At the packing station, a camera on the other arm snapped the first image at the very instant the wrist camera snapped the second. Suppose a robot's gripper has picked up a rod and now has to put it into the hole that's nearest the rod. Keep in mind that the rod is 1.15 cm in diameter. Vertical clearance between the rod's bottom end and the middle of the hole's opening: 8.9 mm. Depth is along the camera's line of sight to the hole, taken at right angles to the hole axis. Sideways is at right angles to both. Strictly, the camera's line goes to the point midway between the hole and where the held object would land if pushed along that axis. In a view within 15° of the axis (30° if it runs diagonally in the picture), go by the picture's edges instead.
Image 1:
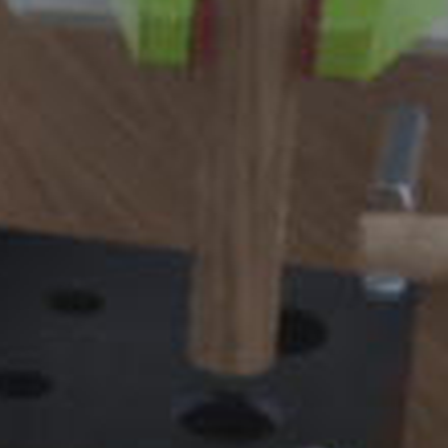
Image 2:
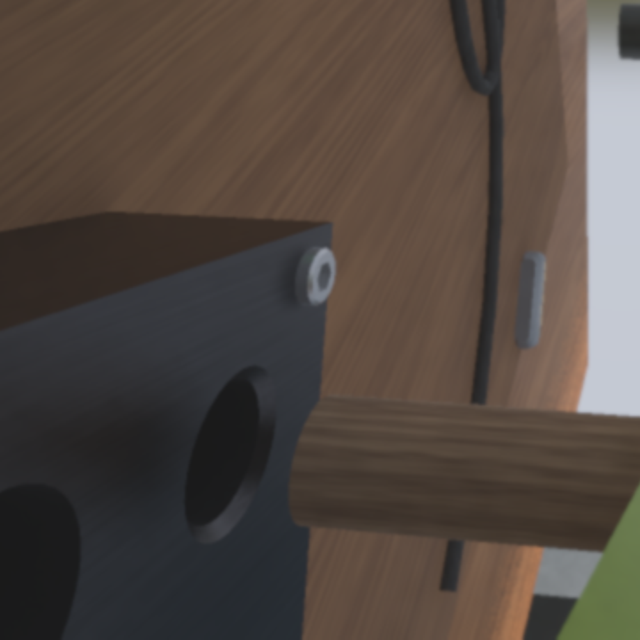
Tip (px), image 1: (230, 356)
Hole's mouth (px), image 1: (227, 415)
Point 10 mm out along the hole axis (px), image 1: (232, 349)
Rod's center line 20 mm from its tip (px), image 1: (241, 217)
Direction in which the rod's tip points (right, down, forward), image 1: [-0.03, 0.87, 0.50]
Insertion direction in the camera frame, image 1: [-0.03, 0.87, 0.50]
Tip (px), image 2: (318, 458)
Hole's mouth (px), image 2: (234, 450)
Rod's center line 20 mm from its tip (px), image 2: (512, 473)
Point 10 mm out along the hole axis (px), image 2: (328, 457)
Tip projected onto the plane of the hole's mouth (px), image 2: (234, 451)
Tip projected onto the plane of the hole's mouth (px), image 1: (226, 415)
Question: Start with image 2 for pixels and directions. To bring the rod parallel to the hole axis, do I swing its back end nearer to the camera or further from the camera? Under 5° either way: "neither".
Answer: neither
